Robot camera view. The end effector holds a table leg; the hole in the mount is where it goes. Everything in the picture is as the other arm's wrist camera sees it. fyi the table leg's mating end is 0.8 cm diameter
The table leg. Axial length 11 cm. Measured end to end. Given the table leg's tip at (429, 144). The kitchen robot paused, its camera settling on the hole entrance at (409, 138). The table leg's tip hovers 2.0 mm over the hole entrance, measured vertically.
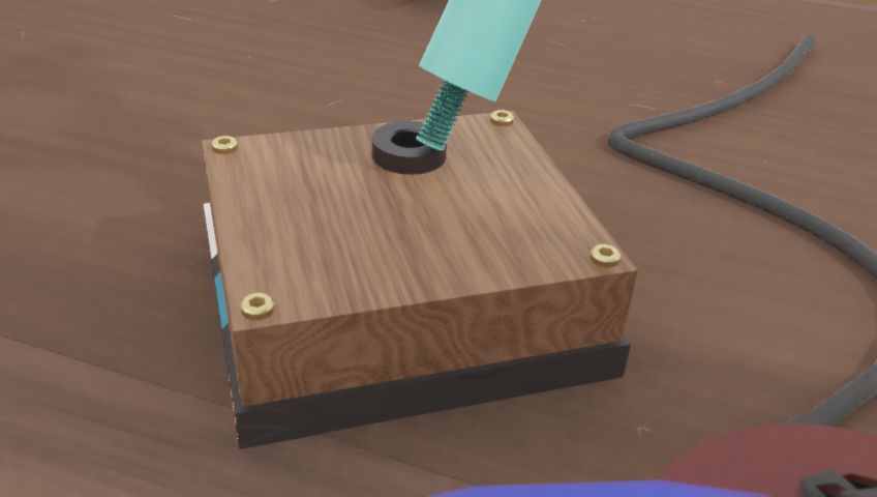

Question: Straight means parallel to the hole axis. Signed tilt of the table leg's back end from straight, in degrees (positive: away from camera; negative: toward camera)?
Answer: +21.0°
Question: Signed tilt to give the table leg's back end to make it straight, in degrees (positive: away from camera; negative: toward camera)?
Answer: -21.0°
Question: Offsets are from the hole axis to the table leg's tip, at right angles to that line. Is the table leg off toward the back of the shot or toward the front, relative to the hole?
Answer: Toward the front
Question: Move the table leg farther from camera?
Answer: Yes
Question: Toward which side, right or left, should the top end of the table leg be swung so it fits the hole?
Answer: left
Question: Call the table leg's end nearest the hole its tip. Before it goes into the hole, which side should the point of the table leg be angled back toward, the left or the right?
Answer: It should be angled back toward the right.
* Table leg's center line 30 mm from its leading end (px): (480, 33)
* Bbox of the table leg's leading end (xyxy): [415, 137, 443, 151]
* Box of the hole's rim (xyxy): [391, 129, 427, 147]
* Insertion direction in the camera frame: [-0.05, 0.81, 0.58]
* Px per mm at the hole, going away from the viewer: 1.9
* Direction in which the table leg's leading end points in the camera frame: [-0.42, 0.88, 0.23]
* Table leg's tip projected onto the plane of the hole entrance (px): (429, 151)
